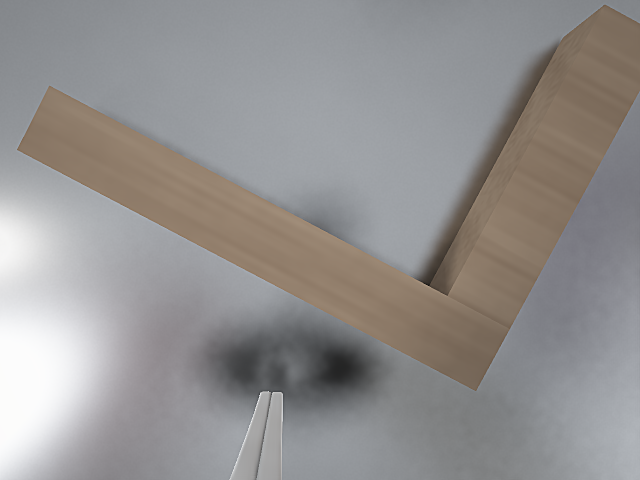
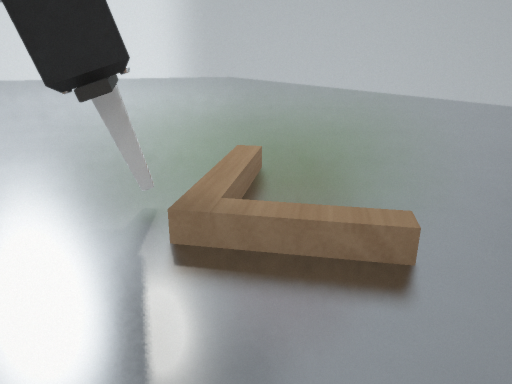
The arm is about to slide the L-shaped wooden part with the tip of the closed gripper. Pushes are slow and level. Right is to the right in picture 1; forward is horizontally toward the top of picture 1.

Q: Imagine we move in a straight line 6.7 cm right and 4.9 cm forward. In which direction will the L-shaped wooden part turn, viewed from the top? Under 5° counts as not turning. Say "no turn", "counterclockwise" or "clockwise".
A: counterclockwise

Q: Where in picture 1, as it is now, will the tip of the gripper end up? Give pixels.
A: (497, 239)

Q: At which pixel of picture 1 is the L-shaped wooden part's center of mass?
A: (372, 213)
